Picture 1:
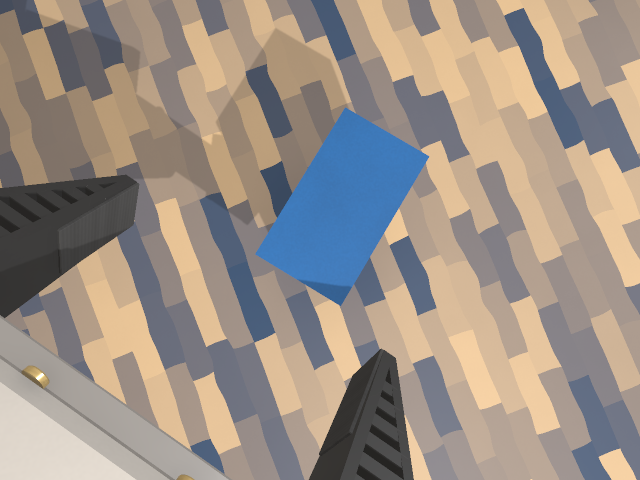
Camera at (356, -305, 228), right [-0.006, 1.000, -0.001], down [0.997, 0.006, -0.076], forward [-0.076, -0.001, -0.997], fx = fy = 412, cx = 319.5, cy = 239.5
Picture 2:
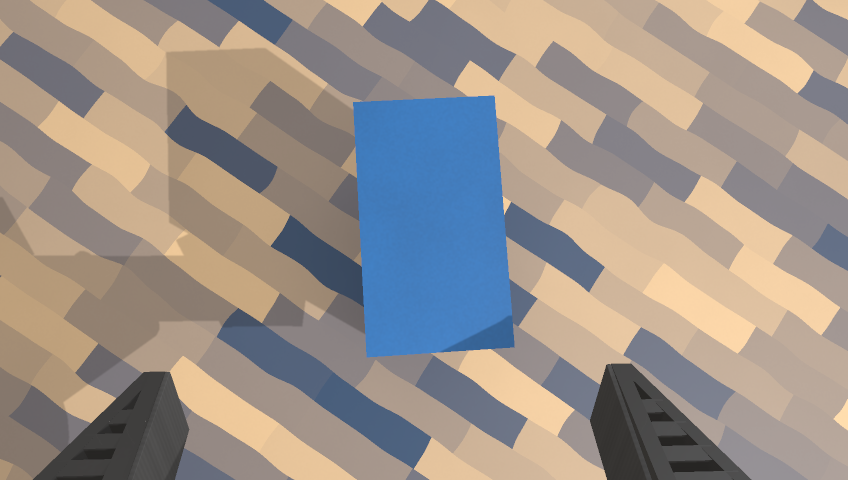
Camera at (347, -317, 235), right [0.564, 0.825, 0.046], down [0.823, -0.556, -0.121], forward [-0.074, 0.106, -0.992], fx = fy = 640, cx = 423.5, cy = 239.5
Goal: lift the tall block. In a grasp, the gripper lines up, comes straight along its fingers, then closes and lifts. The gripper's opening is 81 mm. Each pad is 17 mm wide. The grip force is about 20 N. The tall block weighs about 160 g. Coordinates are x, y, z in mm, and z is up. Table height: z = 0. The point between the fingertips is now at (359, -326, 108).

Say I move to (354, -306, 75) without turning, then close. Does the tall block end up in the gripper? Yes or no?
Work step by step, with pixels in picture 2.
Open fingertips: (280, 319) and (605, 315)
Their height above the table: 75 mm
Way in: clear.
The fingers overlap it by 19 mm from their tips.
Width at the pads: 32 mm
Once gripped, the pads press on it head-on.
Weight: about 160 g
Center of mass: (423, 246)
The pads can hold that.
Answer: Yes
